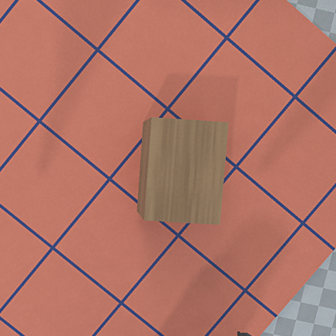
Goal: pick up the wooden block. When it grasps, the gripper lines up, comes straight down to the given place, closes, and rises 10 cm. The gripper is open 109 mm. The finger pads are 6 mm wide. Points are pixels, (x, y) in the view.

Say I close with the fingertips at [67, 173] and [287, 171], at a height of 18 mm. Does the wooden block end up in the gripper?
Yes
